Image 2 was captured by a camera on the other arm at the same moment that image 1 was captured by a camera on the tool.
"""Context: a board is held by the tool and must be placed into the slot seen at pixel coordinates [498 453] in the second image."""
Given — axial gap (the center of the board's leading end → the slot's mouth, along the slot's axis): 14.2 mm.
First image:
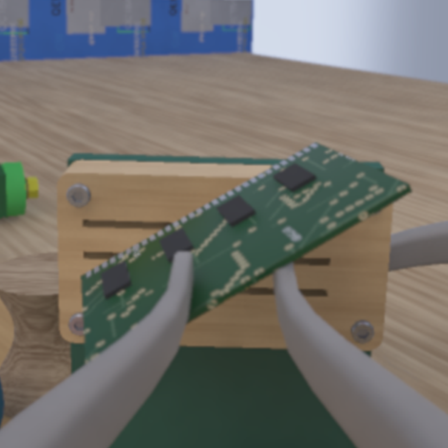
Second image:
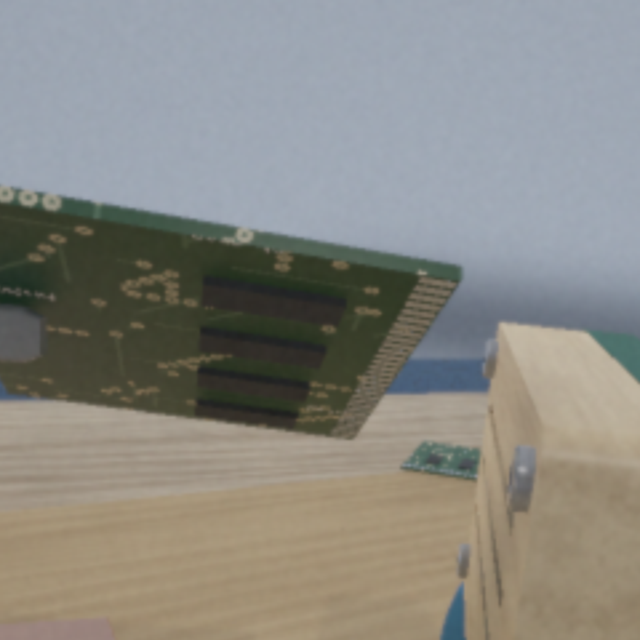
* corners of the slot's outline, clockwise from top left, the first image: x=85, y=219, x=329, y=226, x=329, y=234, x=85, y=227
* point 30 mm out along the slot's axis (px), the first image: x=203, y=271
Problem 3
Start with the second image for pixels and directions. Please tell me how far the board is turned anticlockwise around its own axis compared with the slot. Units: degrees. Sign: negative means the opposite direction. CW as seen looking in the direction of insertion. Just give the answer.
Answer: 29.1
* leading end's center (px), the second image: x=395, y=373
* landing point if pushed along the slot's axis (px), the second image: x=507, y=386
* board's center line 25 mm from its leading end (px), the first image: x=222, y=238
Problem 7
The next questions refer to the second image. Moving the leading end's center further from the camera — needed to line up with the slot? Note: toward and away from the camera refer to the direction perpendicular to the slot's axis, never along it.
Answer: yes
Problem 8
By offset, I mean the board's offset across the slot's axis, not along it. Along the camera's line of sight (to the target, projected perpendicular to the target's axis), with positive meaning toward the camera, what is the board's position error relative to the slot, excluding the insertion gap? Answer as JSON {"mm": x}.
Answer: {"mm": 1}
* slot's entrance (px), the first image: x=207, y=227
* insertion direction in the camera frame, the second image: [0.99, 0.11, -0.01]
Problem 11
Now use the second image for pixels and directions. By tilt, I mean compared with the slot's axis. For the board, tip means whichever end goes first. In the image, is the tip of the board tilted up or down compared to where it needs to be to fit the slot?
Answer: down
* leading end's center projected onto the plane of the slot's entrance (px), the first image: x=204, y=193
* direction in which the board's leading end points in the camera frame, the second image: [0.97, 0.11, 0.20]
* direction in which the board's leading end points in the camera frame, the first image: [-0.20, -0.15, 0.97]
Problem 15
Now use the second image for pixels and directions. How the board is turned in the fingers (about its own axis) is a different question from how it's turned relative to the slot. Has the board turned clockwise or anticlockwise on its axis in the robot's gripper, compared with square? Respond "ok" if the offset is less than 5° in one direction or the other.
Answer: anticlockwise
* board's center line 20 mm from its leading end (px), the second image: x=237, y=350
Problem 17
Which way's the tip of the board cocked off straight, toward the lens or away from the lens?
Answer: Away
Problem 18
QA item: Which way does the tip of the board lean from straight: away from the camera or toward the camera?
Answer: The tip leans 12.2° away from the camera.
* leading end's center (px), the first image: x=201, y=210
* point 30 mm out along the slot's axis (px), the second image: x=267, y=427
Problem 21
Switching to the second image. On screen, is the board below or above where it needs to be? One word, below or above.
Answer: above
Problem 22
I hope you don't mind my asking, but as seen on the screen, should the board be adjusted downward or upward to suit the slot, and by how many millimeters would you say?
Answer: Downward, 9 mm
